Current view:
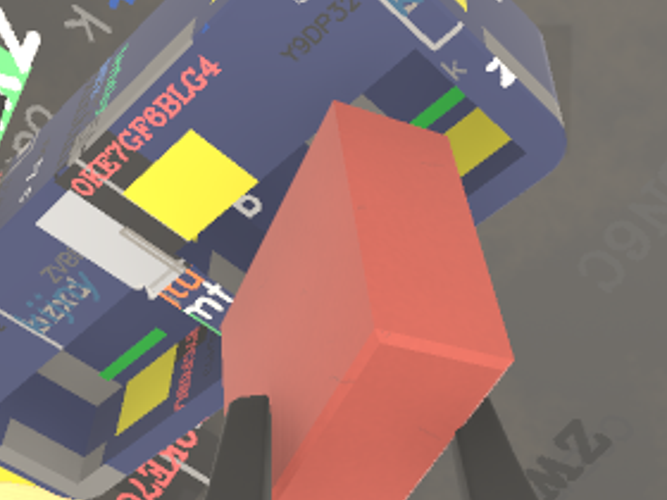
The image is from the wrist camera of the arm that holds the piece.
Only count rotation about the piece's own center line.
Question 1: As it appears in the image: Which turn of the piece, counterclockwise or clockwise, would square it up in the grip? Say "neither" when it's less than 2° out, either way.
Counterclockwise
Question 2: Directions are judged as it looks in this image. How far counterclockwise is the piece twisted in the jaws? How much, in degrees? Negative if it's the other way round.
-28
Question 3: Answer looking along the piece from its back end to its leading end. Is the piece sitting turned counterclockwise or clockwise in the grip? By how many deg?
Clockwise, 28°
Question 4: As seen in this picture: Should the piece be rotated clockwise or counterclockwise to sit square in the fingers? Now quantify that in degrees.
Counterclockwise, 28°
